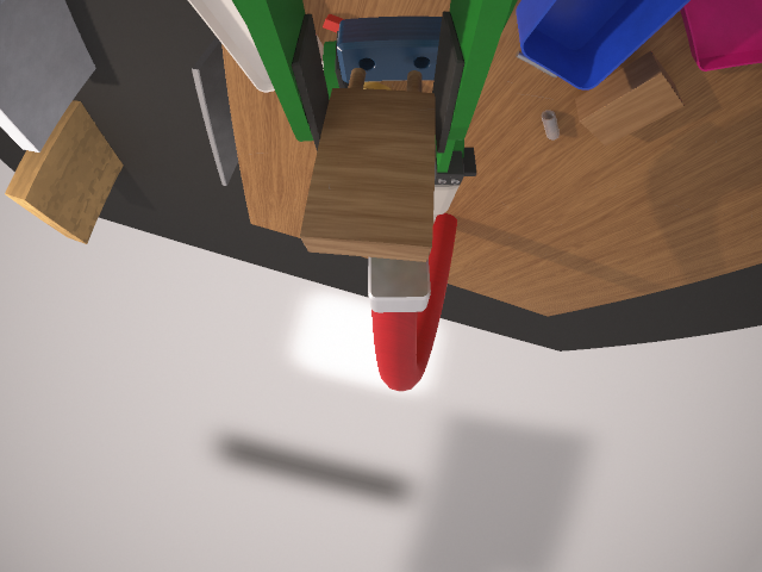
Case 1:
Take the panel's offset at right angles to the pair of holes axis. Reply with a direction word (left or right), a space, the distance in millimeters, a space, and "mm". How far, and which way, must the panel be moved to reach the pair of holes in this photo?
right 2.9 mm
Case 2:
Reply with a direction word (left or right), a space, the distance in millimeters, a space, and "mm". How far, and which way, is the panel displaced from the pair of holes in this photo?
left 2.9 mm
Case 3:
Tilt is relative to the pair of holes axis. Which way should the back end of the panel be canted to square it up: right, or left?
It should be canted right.
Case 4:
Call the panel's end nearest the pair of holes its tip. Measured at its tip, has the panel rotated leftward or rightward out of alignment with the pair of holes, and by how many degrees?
Rightward, 6°
